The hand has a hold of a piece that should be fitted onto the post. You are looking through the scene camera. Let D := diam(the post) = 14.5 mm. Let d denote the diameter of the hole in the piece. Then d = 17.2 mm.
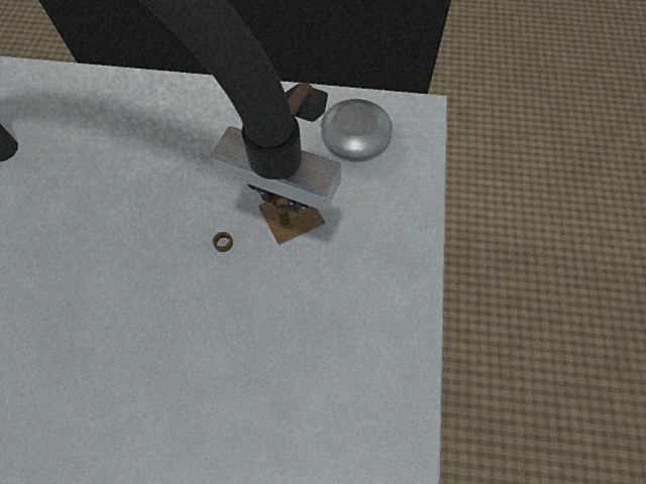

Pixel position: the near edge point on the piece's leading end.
[284, 213]
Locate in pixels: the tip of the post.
[282, 209]
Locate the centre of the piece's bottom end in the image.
[282, 204]
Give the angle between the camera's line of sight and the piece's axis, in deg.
30.8°
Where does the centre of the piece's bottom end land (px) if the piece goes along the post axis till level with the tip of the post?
[285, 217]
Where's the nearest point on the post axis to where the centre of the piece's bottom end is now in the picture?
[280, 195]
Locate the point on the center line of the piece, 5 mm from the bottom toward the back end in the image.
[282, 202]
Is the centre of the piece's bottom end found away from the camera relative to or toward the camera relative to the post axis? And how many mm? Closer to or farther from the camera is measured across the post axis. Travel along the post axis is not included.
toward, 13.6 mm
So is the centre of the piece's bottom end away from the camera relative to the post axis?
no
